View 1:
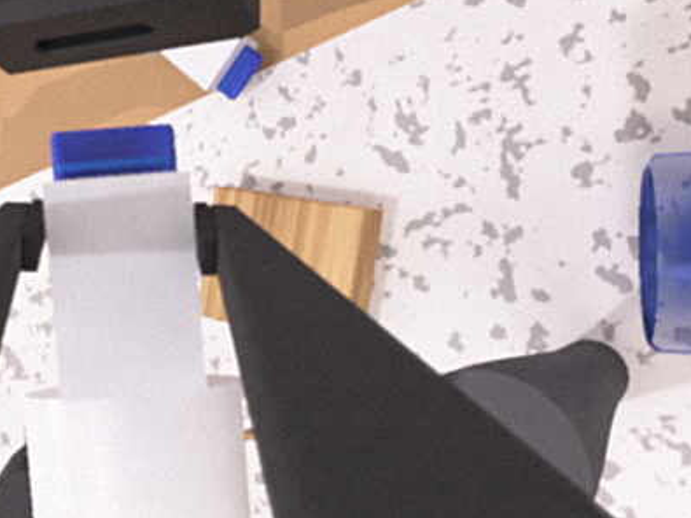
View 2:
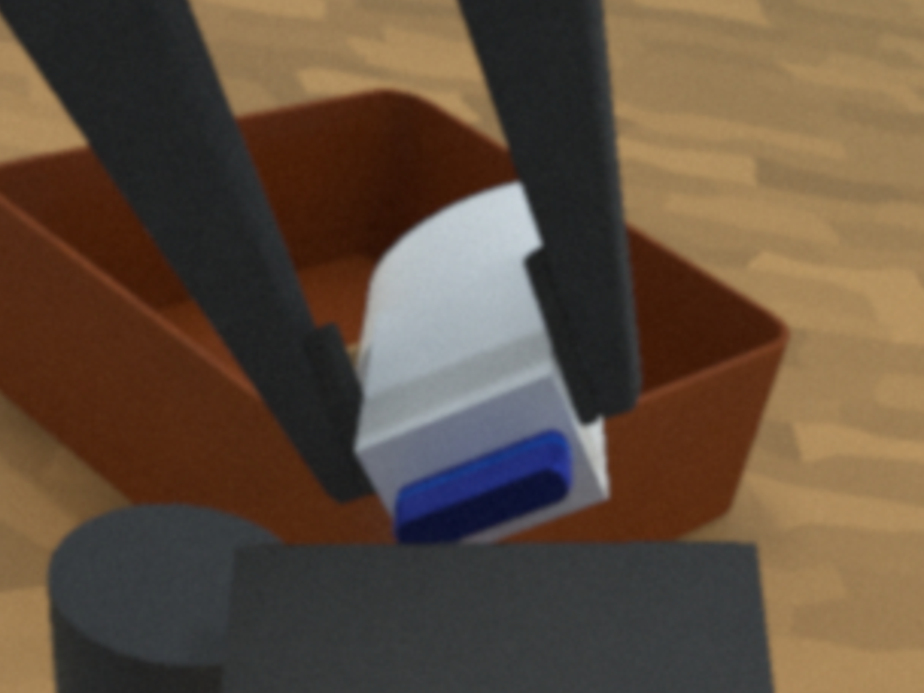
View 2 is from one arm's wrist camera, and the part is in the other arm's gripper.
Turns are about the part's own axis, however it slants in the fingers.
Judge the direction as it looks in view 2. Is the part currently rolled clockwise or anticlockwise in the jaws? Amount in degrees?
Anticlockwise, 1°
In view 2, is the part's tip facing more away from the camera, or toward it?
Toward
